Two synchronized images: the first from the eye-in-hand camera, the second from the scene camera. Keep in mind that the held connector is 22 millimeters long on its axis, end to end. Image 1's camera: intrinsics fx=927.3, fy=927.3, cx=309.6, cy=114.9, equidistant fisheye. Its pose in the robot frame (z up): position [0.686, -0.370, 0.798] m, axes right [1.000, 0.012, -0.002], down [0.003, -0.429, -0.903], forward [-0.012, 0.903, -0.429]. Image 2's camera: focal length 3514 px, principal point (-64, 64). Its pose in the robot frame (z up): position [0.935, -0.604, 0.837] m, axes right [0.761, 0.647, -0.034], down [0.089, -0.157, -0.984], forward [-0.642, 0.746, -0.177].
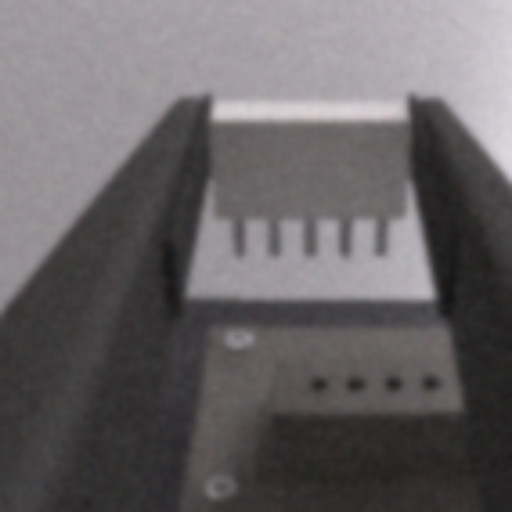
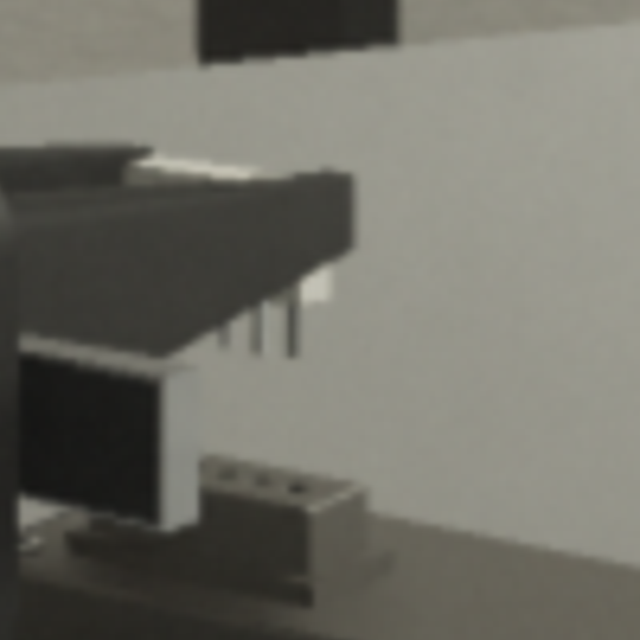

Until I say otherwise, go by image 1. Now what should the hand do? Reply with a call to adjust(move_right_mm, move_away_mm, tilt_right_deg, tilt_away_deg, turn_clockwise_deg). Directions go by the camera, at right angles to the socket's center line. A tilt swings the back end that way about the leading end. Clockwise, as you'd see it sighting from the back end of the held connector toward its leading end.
adjust(12.1, -15.8, 0, -2, 1)
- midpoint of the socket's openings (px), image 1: (393, 383)
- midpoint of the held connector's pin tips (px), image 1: (310, 253)
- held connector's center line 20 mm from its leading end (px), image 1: (310, 126)
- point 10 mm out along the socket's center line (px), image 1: (397, 326)
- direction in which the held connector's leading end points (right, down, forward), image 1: [0.00, 0.92, 0.39]
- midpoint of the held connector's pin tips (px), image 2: (225, 346)
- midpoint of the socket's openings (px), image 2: (225, 473)
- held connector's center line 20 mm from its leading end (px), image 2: (226, 188)
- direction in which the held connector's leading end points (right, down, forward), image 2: [0.01, 0.99, 0.15]
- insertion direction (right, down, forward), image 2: [0.03, 0.98, 0.18]
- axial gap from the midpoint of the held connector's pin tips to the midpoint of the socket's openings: 10.5 mm
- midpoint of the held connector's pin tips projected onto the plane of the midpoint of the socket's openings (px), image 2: (226, 427)
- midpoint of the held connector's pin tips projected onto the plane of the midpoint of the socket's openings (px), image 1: (310, 311)

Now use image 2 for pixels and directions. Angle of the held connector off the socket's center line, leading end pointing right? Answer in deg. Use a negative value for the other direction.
-2

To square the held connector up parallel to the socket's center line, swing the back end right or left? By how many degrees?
left, 2°
